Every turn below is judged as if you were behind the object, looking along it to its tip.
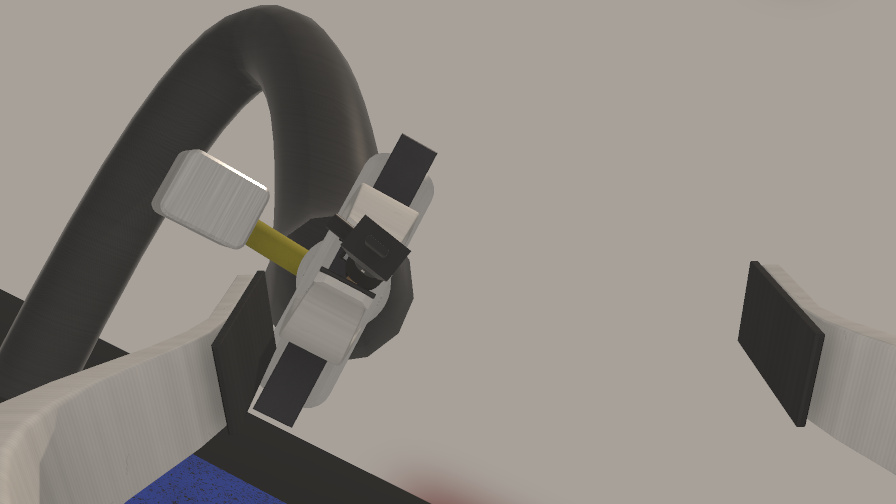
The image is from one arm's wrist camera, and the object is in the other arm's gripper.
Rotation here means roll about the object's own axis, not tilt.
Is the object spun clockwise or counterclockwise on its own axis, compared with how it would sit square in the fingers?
counterclockwise

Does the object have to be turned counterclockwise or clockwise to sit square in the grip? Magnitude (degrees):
11 degrees clockwise
